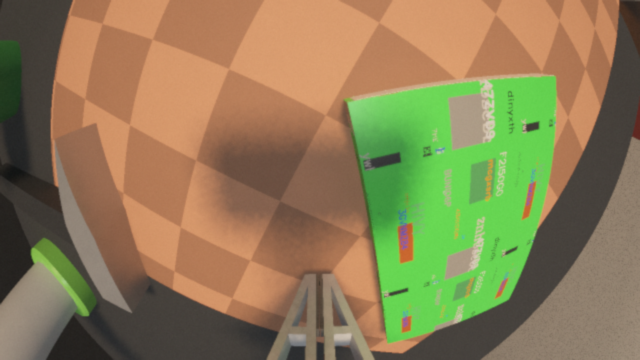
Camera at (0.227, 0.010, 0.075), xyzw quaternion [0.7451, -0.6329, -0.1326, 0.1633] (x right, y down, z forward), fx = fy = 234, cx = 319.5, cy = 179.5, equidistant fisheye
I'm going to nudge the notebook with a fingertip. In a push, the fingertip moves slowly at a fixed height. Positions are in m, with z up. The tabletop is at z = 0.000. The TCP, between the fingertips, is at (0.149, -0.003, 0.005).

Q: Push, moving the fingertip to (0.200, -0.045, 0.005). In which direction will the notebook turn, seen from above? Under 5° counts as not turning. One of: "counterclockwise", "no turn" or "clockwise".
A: clockwise
